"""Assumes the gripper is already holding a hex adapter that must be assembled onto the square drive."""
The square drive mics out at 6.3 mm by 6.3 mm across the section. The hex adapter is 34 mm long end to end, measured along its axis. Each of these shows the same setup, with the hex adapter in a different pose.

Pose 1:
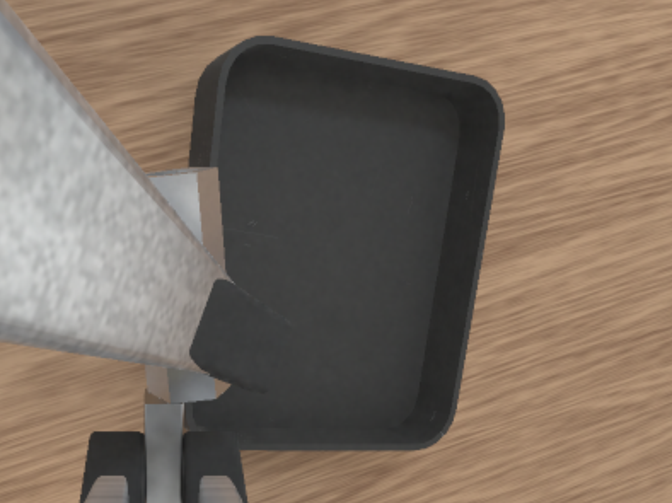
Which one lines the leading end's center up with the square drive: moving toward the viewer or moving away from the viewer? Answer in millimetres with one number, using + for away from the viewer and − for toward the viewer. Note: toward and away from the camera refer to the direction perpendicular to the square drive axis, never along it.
2.4
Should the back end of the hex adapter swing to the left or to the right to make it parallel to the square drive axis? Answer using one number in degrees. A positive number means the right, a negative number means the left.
6
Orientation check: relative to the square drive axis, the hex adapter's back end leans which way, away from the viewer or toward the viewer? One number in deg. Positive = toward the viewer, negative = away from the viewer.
-2
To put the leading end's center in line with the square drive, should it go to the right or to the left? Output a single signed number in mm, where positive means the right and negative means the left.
-4.5

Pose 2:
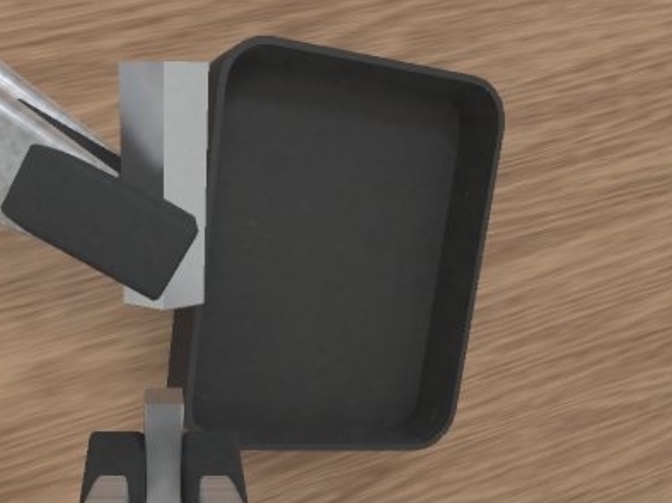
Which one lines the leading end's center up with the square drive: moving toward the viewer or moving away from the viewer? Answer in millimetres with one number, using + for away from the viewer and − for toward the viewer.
0.0
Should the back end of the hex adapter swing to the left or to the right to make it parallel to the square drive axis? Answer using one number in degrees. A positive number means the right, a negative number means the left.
0
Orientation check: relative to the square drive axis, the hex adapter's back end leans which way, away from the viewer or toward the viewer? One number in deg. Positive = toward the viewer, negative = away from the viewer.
0
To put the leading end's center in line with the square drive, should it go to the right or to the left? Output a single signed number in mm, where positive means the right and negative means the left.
0.0

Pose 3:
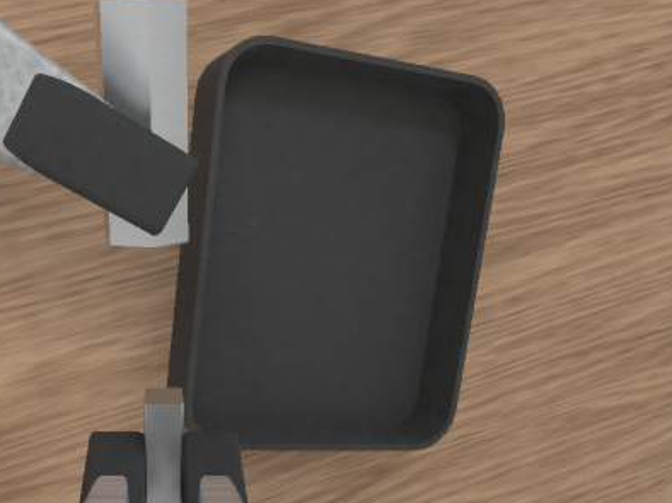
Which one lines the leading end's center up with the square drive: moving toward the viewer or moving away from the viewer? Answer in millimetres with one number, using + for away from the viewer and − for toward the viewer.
-4.1
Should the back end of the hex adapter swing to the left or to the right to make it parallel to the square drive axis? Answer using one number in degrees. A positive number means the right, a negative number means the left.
1
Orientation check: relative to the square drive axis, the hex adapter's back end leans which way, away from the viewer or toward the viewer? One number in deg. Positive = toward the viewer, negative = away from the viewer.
-2
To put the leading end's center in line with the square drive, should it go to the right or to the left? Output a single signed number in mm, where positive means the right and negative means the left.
2.8

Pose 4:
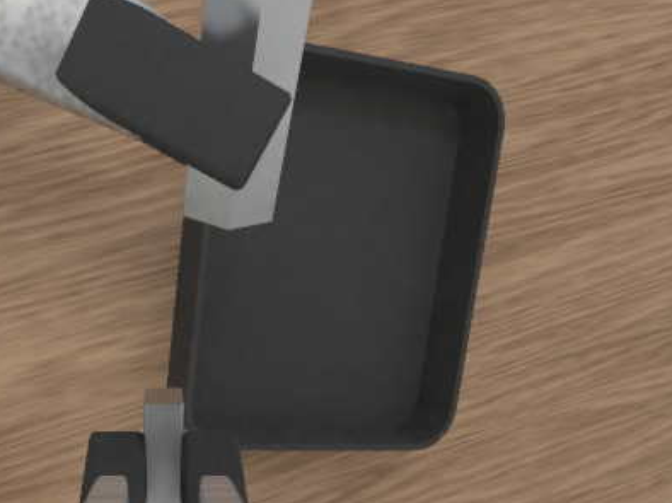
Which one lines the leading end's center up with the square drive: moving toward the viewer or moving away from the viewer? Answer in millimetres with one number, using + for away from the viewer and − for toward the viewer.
5.9
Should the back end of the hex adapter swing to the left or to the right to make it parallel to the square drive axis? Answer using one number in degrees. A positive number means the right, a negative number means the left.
-5
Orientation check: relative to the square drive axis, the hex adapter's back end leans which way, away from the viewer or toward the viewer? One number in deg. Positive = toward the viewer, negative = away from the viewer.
15
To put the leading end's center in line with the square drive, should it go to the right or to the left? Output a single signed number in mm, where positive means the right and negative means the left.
-8.9

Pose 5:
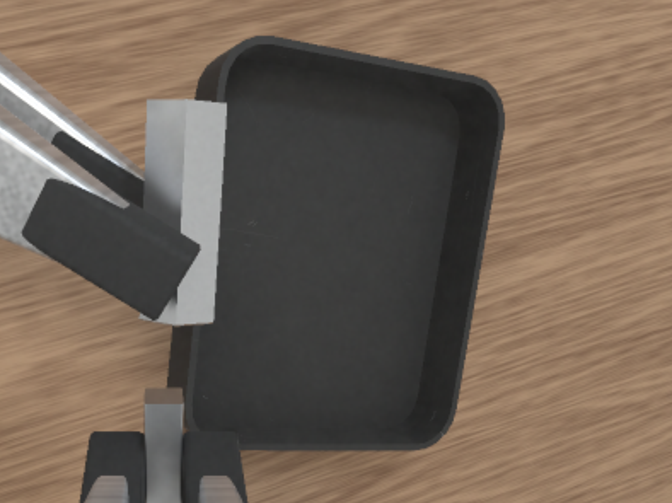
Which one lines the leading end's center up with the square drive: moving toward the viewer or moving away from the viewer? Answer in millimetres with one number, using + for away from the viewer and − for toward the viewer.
-6.2
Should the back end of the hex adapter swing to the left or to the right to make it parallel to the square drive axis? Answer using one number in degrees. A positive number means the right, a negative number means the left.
-2
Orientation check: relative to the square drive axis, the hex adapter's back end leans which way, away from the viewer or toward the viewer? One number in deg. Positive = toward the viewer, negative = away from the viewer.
-7
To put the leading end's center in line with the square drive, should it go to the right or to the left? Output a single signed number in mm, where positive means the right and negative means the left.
-2.1
